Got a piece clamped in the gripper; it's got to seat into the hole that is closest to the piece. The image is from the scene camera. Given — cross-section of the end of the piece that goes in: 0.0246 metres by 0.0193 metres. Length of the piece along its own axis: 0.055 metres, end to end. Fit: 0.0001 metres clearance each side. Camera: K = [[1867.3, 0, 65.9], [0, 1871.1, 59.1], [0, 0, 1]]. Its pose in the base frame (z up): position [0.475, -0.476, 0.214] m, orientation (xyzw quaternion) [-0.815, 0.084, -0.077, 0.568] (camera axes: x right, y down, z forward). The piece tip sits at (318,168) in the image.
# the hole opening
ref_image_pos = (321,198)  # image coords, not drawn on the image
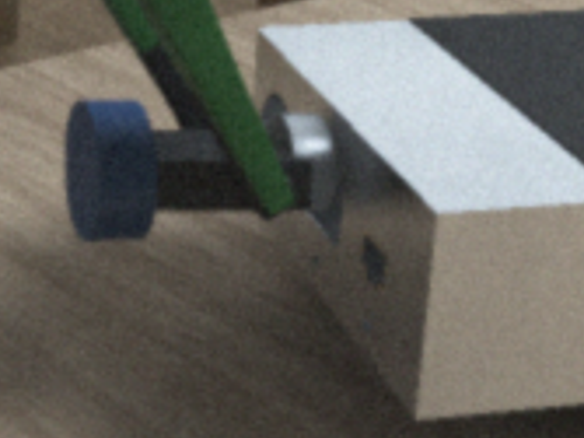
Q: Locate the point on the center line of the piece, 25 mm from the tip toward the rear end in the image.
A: (211,169)
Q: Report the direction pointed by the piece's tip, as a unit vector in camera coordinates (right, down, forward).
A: [0.98, 0.01, 0.20]
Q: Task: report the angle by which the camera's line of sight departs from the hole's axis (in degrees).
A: 70
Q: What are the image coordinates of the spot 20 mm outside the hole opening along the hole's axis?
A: (237,204)
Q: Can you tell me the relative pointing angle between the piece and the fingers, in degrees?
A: 59
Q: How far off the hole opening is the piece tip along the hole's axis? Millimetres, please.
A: 1.6 mm
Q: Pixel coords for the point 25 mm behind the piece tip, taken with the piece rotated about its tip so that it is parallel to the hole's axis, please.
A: (211,175)
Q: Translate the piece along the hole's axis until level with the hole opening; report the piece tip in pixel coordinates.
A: (324,167)
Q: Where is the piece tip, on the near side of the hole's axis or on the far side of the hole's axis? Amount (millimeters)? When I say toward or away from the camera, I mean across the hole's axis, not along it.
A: Can't tell exactly from this view: probably between 7.0 mm to the near side and 3.0 mm to the far side. A closer look or another angle would help.
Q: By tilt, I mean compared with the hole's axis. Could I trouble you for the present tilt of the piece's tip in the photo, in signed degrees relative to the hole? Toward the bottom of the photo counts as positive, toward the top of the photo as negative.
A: +3°
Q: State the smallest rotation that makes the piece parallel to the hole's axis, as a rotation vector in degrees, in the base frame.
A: [0, -3, 2]
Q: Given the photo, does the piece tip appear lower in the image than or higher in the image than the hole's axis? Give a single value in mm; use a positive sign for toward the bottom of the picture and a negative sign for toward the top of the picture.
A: -6.7
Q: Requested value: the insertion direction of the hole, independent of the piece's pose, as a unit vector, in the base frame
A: [1.00, 0.00, 0.00]
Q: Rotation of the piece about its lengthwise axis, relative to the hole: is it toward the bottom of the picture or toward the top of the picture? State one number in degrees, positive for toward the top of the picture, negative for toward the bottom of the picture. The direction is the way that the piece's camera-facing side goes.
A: +9
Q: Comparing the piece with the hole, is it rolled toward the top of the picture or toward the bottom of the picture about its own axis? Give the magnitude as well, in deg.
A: 9° up
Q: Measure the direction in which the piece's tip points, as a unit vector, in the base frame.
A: [1.00, -0.04, -0.05]
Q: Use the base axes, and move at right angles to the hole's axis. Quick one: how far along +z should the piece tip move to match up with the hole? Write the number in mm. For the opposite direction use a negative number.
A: -7.5
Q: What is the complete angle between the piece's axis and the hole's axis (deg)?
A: 3
